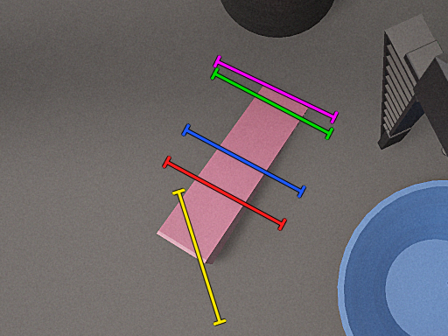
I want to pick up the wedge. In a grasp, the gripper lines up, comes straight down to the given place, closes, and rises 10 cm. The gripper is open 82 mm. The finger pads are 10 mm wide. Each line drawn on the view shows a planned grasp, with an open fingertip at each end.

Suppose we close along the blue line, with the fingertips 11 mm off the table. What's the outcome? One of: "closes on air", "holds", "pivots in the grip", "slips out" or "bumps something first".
holds
